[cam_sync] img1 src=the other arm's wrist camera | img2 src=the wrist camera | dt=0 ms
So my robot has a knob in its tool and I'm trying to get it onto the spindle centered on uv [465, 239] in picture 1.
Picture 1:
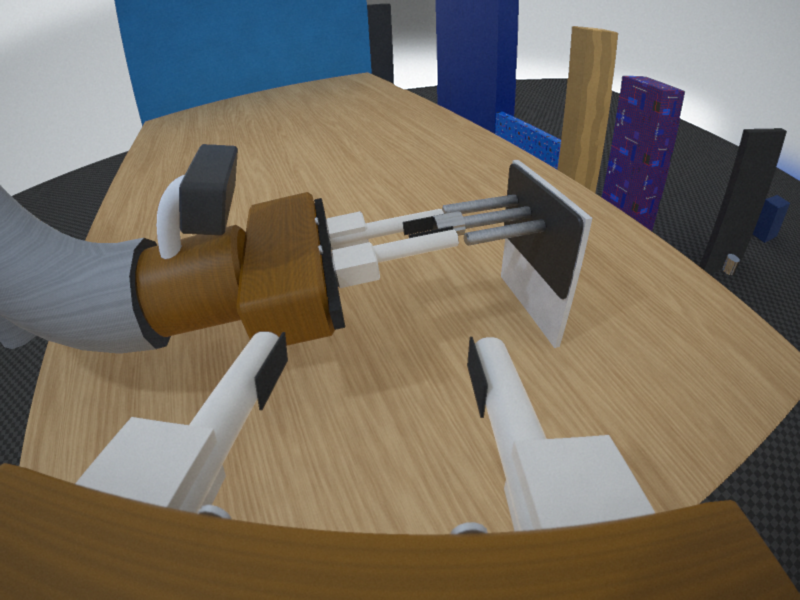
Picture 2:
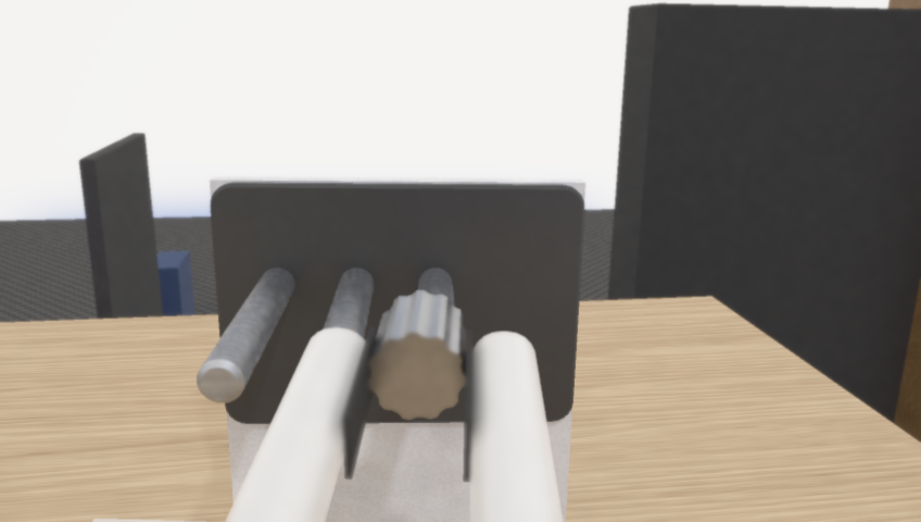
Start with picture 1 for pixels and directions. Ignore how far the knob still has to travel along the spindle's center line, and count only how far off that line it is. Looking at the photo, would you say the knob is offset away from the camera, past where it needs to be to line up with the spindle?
No

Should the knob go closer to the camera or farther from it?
Farther

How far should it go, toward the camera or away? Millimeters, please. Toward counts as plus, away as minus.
-3.7 mm

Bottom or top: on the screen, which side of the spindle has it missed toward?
top

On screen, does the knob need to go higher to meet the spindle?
No

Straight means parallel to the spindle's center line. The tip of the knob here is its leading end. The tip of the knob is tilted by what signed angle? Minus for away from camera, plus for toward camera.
+5°
